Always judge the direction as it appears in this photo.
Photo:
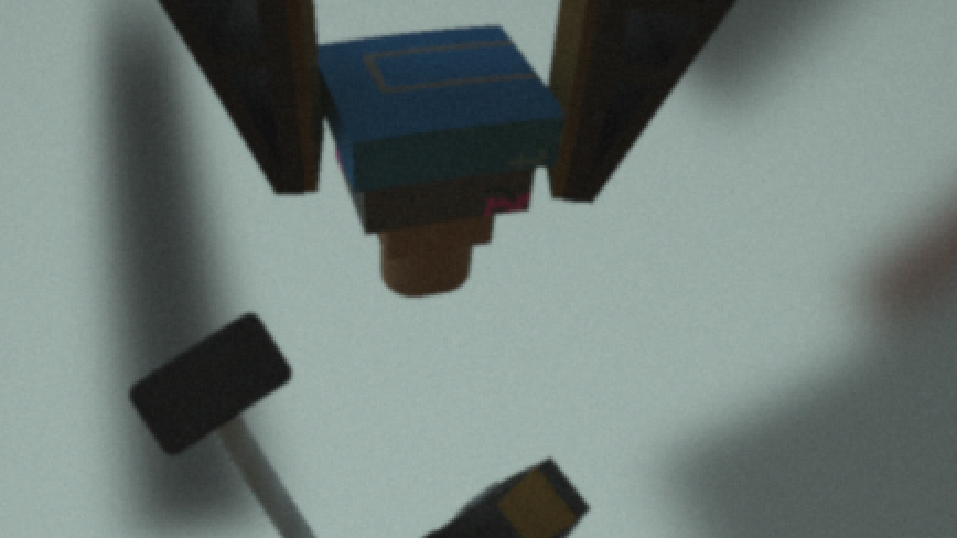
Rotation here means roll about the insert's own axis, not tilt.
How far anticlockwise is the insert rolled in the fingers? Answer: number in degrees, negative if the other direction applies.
15

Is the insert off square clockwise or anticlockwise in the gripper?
Anticlockwise
